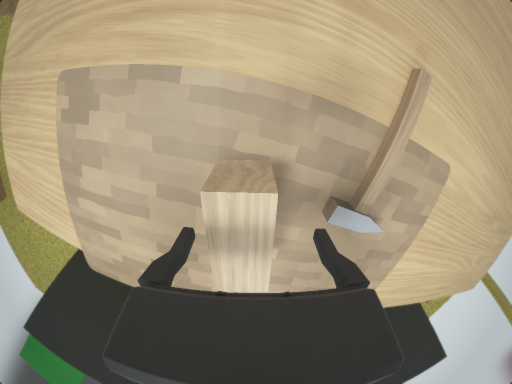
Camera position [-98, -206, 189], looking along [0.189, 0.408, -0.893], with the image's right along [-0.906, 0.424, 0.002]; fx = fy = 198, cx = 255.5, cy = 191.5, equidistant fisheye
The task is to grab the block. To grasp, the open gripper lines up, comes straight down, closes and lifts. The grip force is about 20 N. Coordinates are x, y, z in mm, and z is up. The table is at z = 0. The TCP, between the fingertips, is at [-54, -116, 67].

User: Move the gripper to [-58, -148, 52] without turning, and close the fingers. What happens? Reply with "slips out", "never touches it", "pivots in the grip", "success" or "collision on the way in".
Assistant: success

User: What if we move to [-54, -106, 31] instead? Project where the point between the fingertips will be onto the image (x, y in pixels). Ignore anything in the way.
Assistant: [258, 218]

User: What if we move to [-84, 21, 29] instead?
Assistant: [318, 279]

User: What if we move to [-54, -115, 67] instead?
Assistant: [254, 235]

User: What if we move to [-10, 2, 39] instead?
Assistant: [262, 294]

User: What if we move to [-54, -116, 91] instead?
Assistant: [254, 256]

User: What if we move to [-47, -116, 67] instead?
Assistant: [245, 238]

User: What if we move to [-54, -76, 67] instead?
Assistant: [272, 265]

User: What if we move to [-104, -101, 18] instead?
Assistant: [305, 196]
